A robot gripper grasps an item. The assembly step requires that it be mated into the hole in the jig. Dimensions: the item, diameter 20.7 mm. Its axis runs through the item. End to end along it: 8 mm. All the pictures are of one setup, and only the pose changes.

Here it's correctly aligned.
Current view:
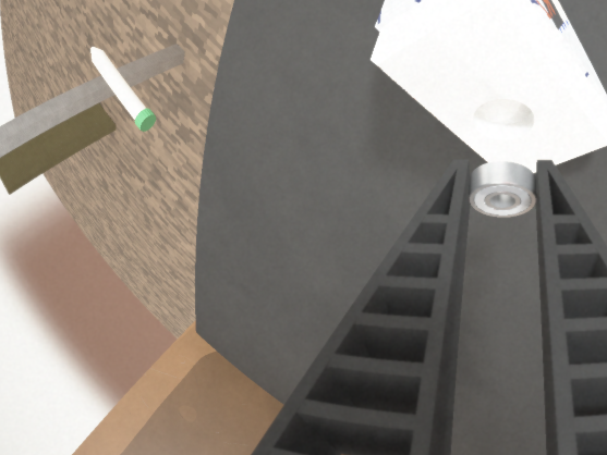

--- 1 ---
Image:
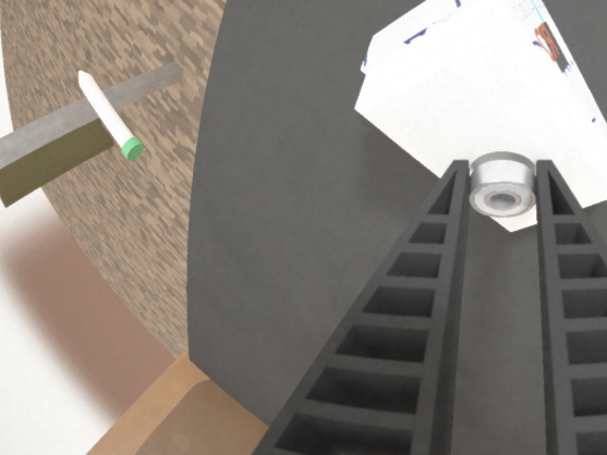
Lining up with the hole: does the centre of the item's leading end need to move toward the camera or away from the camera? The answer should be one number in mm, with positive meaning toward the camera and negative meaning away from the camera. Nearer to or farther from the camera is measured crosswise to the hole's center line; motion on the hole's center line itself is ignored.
0
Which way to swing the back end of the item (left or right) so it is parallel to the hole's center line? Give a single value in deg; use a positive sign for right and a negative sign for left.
0
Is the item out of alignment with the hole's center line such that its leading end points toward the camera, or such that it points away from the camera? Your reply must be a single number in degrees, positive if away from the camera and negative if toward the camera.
0
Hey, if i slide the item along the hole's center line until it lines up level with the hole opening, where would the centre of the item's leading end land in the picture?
[502, 172]

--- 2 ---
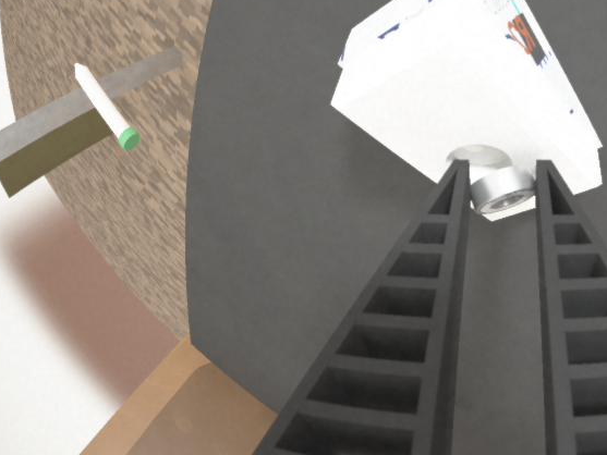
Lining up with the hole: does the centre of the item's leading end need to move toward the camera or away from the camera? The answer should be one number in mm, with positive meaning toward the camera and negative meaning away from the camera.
0
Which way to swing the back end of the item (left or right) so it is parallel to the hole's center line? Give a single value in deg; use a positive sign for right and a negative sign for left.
-21
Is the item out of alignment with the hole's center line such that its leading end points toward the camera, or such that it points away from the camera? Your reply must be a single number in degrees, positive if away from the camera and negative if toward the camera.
-16
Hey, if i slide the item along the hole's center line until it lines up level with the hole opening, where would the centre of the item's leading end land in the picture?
[499, 166]

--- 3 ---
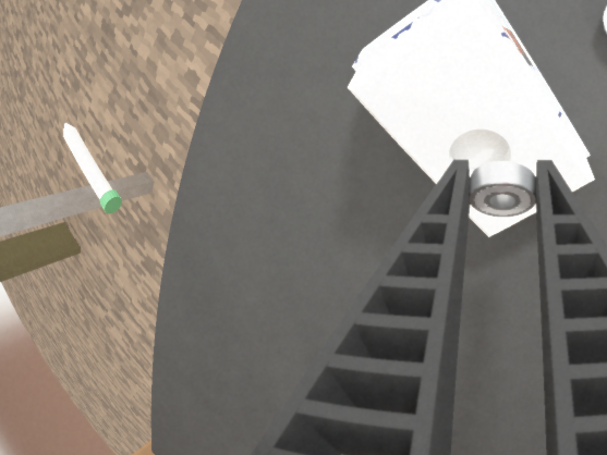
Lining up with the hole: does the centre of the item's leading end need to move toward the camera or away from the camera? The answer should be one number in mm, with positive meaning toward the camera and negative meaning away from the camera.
0
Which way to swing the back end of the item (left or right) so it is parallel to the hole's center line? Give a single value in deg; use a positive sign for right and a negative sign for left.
6
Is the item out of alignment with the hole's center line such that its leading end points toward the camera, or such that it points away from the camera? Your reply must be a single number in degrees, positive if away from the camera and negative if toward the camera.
-19
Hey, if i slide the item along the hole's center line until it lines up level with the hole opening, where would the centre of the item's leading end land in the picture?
[499, 153]

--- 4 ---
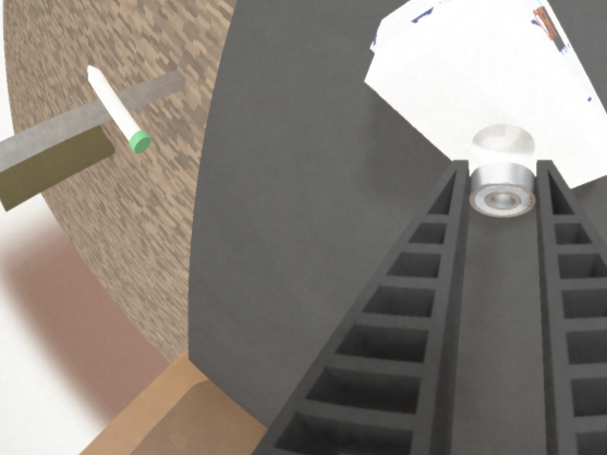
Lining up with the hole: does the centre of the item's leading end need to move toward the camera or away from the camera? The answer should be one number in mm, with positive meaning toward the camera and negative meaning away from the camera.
0
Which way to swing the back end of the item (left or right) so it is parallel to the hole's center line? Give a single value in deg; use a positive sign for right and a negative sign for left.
0
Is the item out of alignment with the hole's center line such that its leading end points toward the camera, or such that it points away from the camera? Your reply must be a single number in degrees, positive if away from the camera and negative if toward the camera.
-4
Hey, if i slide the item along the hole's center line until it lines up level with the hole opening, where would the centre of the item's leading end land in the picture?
[503, 147]

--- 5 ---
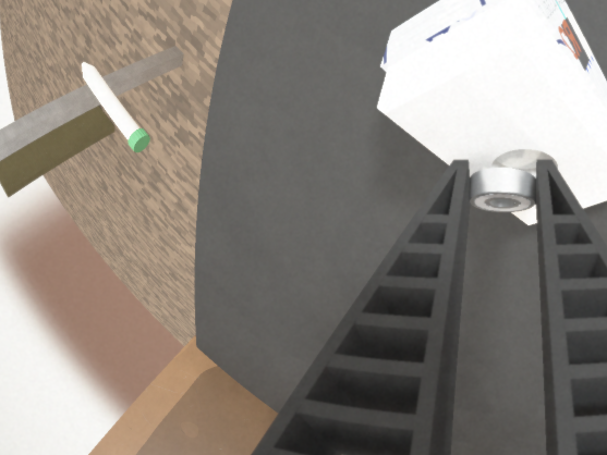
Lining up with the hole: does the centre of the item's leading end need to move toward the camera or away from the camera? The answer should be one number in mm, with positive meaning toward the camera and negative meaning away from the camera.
0
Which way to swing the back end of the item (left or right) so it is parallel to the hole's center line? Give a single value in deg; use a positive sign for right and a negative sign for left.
1
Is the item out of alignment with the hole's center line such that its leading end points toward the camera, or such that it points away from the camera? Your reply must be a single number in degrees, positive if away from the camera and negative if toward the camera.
-13
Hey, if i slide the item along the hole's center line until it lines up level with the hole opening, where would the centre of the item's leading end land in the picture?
[503, 169]

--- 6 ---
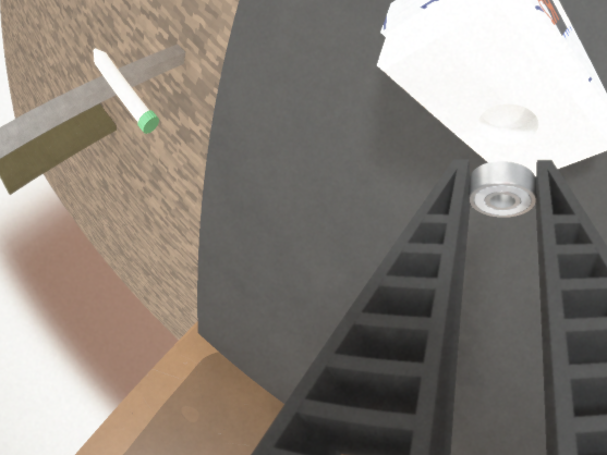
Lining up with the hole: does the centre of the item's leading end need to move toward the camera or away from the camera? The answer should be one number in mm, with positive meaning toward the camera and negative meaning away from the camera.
-3
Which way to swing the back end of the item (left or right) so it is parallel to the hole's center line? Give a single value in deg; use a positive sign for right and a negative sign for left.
0
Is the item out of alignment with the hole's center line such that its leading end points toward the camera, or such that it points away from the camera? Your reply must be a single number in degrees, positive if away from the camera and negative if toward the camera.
0
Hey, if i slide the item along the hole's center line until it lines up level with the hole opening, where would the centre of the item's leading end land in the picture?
[503, 119]

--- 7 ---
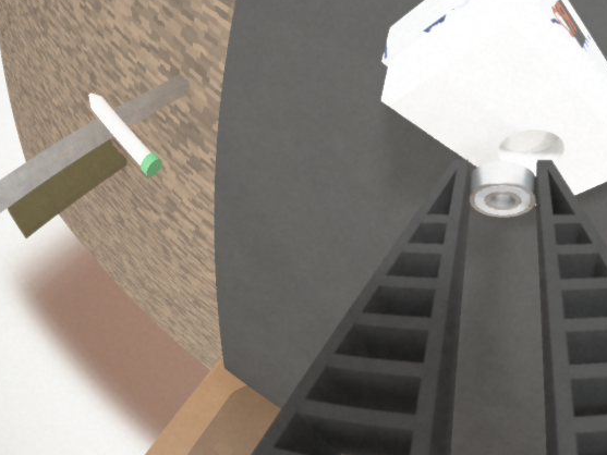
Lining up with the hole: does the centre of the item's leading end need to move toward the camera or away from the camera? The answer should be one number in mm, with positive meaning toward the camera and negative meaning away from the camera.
2
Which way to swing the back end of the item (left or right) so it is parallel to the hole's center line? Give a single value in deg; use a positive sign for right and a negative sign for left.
3
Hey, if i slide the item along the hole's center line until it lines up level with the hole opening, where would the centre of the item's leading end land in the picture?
[501, 156]
